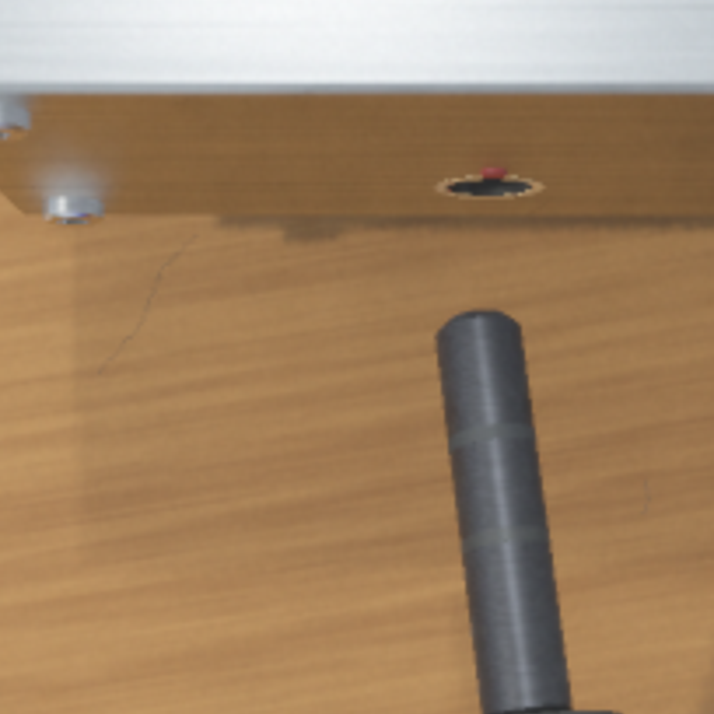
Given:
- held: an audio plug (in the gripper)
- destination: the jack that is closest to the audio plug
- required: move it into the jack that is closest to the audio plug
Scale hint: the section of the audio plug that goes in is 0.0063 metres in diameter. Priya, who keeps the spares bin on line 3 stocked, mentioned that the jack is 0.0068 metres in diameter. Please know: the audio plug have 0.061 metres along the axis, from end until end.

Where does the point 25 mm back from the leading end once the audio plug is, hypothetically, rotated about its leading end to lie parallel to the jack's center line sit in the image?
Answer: (476, 663)

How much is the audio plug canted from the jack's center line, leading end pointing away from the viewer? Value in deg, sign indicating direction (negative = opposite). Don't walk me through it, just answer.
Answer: 13

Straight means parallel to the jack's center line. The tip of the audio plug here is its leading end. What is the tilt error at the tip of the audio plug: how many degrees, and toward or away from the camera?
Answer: 13° away from the camera

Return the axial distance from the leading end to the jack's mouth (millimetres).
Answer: 12 mm

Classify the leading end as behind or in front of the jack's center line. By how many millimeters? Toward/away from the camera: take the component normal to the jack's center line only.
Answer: in front, 9 mm

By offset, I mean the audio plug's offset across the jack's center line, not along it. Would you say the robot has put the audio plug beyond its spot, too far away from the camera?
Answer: No

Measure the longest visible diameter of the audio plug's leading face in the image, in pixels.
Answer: 61 px

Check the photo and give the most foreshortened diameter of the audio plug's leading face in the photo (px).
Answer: 21 px

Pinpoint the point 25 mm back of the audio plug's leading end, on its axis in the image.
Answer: (520, 656)

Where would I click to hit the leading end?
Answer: (476, 320)

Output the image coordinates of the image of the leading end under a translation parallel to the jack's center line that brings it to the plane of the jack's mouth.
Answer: (476, 163)
